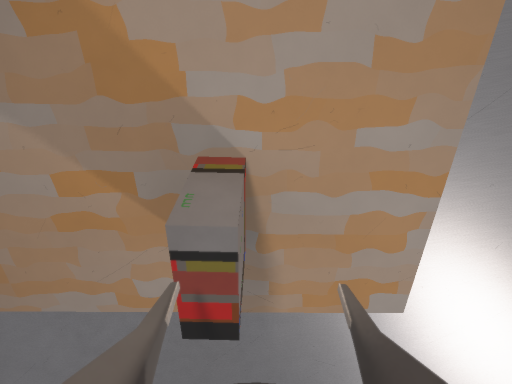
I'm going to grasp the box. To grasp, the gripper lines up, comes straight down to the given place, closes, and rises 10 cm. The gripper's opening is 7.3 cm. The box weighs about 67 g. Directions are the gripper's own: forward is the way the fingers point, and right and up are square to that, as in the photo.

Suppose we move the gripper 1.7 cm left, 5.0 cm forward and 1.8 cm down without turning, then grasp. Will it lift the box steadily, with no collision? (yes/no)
yes
